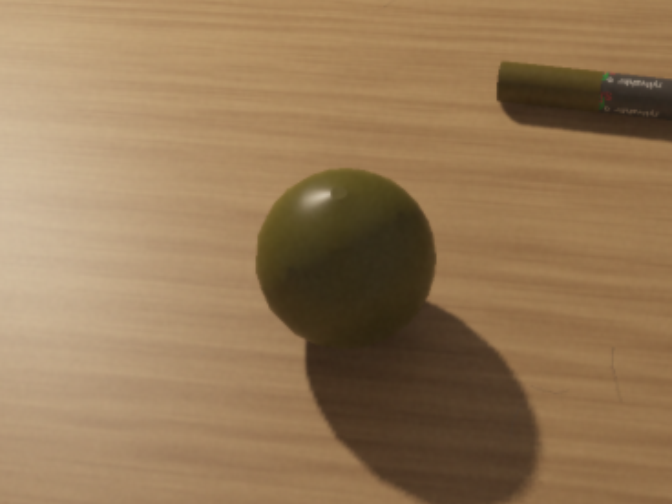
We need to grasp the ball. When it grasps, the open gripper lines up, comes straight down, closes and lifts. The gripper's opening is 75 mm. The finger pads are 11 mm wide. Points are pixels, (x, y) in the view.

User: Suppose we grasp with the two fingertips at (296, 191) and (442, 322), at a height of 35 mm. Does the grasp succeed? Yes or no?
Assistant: Yes
